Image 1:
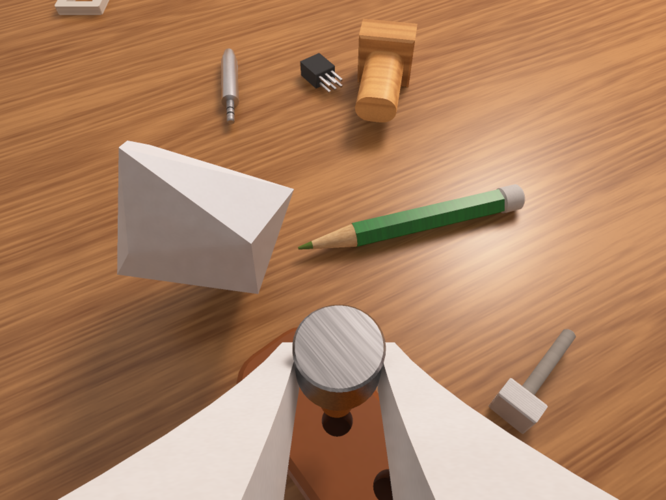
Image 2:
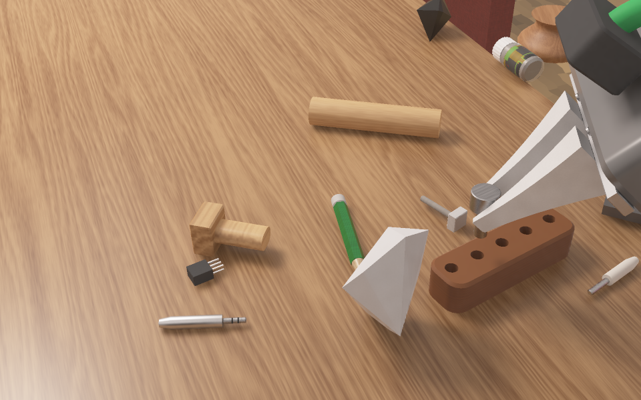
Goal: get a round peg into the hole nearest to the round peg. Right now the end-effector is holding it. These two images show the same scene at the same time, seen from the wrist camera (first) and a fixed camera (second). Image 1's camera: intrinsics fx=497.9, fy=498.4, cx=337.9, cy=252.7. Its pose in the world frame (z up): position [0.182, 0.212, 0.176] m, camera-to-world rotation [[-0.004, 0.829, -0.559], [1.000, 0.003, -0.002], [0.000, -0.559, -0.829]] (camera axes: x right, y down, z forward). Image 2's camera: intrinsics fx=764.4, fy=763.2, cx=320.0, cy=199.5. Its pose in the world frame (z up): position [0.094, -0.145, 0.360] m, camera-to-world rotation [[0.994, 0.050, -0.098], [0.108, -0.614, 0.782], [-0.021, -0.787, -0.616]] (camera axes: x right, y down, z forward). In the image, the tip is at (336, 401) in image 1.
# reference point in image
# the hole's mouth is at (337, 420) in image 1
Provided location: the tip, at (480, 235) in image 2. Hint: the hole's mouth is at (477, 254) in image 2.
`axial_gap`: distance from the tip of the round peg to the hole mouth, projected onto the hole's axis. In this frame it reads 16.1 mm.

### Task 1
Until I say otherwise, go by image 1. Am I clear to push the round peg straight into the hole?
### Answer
Yes. It's lined up and straight, so push it straight in.
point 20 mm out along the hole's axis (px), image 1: (337, 396)
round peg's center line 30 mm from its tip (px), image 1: (338, 351)
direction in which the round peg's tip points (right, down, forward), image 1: [-0.02, 0.56, 0.83]
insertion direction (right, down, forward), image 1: [0.00, 0.56, 0.83]
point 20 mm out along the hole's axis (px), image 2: (480, 230)
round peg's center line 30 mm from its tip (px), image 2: (485, 195)
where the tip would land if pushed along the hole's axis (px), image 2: (477, 255)
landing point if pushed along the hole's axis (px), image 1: (336, 420)

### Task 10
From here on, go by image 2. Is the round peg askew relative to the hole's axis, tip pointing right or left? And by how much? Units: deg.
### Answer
0°
